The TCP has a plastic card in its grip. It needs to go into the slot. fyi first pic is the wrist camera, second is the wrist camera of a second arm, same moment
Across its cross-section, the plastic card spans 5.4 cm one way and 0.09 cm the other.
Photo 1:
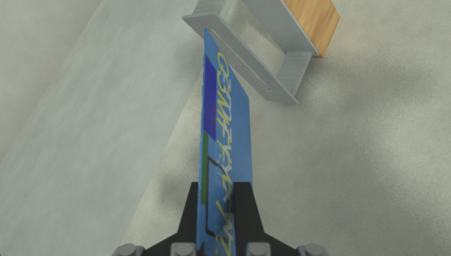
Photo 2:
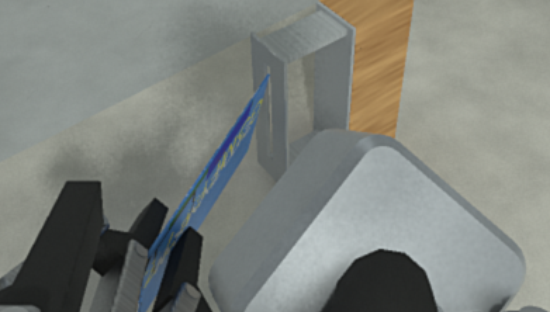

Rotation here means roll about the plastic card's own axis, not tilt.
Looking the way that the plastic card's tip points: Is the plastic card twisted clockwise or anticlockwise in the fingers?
anticlockwise
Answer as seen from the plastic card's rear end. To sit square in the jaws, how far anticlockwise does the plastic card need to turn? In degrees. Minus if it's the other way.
-23
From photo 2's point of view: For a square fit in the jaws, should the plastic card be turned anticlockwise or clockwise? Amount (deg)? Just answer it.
23° clockwise
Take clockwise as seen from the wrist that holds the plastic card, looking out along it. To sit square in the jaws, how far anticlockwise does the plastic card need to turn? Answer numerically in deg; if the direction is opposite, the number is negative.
-23
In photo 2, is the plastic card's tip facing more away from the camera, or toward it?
away
